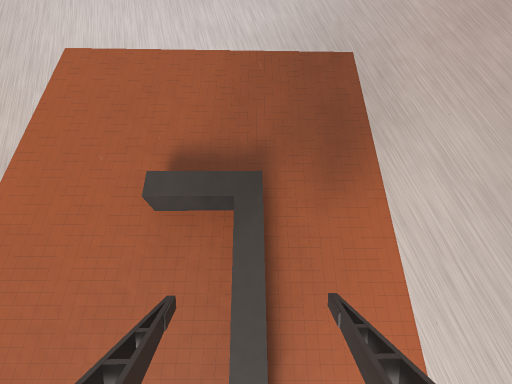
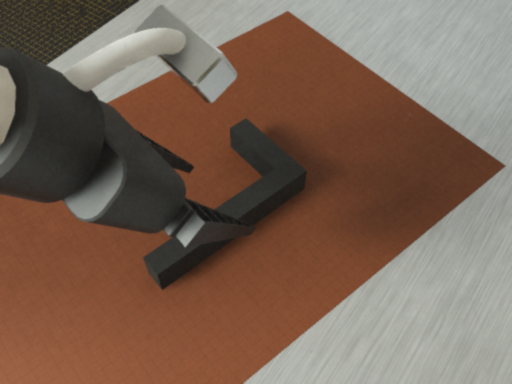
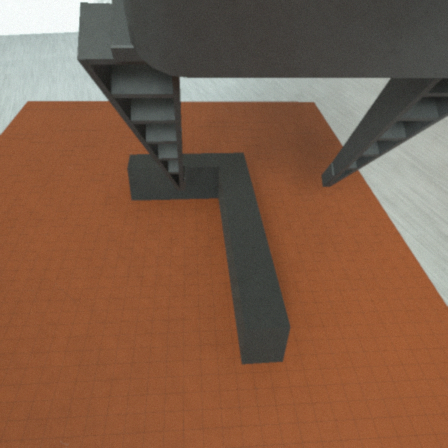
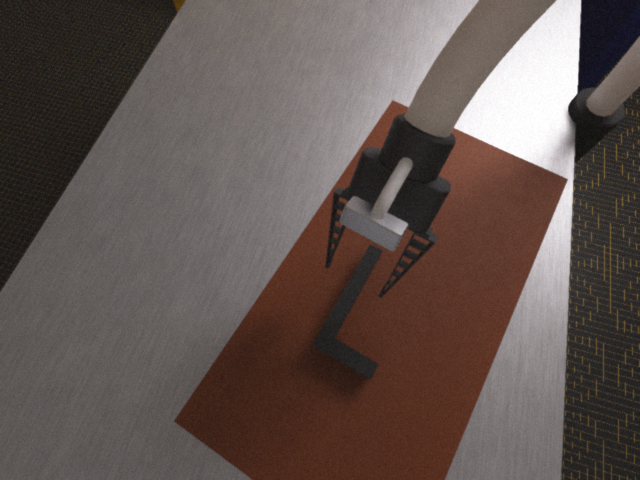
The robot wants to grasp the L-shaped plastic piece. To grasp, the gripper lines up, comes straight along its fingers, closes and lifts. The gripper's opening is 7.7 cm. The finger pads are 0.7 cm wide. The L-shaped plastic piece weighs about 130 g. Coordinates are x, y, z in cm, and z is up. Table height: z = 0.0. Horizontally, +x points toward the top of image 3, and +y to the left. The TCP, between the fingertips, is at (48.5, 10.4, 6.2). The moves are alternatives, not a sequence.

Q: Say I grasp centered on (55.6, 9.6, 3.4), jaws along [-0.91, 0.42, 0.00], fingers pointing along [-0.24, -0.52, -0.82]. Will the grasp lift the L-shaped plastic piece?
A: No.

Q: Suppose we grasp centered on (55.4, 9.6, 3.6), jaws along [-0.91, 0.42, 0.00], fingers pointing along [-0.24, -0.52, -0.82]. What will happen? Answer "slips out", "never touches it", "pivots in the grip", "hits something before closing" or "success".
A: never touches it

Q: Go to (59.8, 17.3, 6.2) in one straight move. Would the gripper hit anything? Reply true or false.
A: false

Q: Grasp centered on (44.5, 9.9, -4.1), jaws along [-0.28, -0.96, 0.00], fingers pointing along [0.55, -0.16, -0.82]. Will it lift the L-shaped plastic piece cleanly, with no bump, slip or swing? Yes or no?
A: No

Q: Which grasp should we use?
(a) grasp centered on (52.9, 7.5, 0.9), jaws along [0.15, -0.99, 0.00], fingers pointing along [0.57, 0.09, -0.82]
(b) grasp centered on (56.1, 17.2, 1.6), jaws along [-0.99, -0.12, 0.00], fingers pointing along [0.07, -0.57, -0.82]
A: (b)

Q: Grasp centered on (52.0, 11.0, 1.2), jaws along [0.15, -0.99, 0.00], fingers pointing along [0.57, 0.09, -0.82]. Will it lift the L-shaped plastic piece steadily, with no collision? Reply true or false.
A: true

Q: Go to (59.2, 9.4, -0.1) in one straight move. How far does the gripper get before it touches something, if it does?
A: About 8.5 cm

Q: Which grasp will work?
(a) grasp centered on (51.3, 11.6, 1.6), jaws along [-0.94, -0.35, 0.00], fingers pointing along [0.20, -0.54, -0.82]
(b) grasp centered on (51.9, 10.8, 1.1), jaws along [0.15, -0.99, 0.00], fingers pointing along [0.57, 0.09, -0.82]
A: (b)

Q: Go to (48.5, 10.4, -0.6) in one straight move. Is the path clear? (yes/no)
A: no
